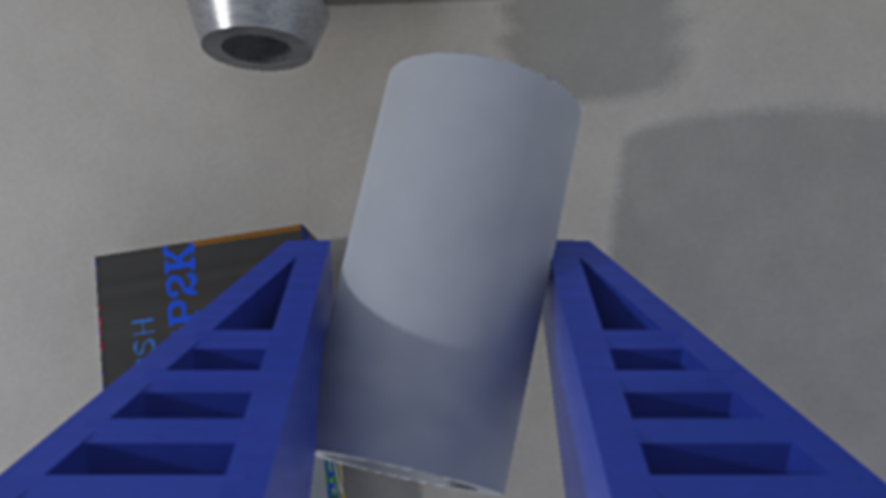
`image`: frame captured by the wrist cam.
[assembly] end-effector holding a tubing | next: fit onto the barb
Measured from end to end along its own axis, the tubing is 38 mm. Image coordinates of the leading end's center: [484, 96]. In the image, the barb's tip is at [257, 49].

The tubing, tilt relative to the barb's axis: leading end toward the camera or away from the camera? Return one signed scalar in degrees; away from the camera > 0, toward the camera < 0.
0.8

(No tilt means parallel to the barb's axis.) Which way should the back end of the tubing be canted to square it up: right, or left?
It should be canted right.
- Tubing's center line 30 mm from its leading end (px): [420, 385]
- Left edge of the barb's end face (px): [201, 46]
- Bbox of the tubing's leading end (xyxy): [389, 50, 582, 136]
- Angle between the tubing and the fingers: 49.1°
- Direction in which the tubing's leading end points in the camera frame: [0.21, -0.95, 0.21]
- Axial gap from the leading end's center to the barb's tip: 4.3 mm
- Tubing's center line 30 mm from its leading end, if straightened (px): [478, 393]
